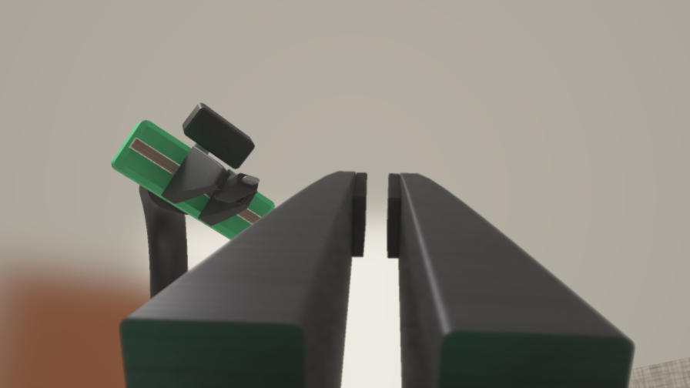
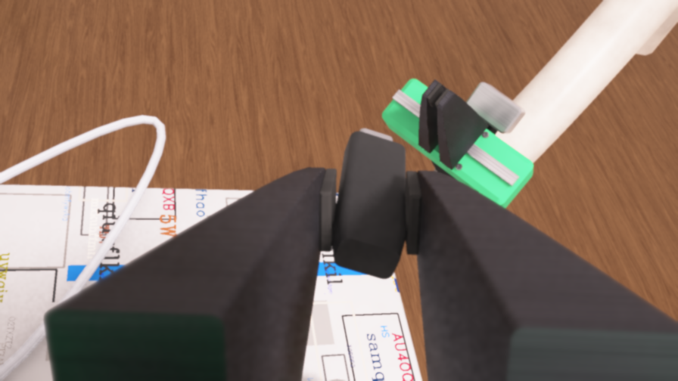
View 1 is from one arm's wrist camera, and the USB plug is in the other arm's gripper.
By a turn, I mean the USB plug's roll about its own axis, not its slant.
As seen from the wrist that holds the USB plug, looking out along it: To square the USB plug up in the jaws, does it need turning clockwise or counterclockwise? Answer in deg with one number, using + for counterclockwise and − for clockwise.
17
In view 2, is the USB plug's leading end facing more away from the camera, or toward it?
Away
